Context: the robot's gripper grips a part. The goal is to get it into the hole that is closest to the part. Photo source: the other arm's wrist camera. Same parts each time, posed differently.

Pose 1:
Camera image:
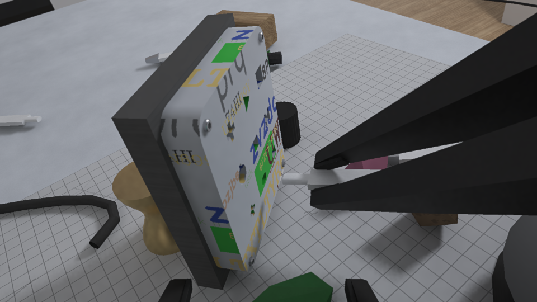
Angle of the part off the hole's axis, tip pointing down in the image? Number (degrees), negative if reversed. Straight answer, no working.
3.3
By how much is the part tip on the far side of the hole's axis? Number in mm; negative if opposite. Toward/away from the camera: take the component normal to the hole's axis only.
1.9

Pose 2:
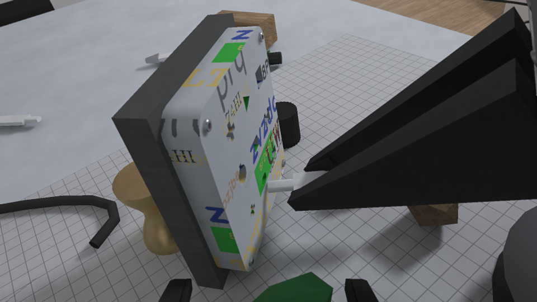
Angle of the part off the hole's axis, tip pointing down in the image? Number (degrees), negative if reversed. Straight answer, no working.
9.5
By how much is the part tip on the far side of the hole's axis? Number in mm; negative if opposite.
4.0

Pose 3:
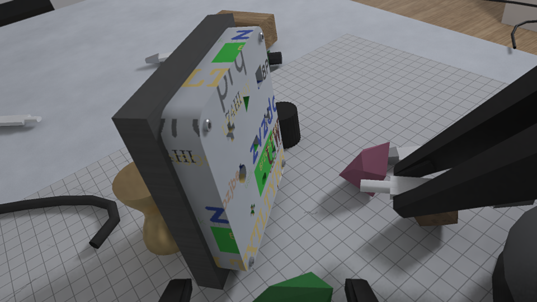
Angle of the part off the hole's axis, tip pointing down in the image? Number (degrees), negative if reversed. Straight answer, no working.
0.0
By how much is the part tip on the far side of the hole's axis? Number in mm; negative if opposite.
0.0
